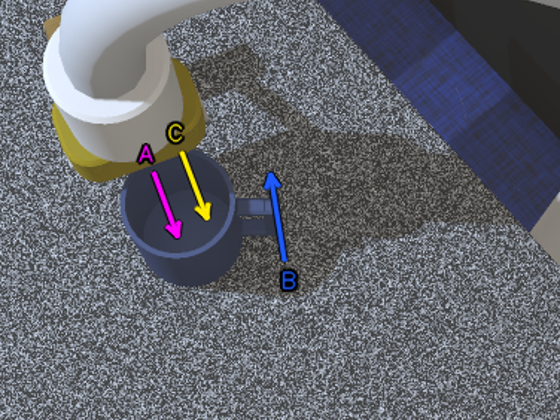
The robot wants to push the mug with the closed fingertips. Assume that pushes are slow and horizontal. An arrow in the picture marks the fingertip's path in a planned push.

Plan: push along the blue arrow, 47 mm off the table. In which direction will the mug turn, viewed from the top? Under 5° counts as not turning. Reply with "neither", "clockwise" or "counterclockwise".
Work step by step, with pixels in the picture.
The push goes from (284, 259) to (270, 174).
In the picture, it goes mostly up.
The center of mass is at (194, 222).
The push's line passes right of the center of mass.
Pushing up, right of the center of mass, turns it counterclockwise.
Answer: counterclockwise
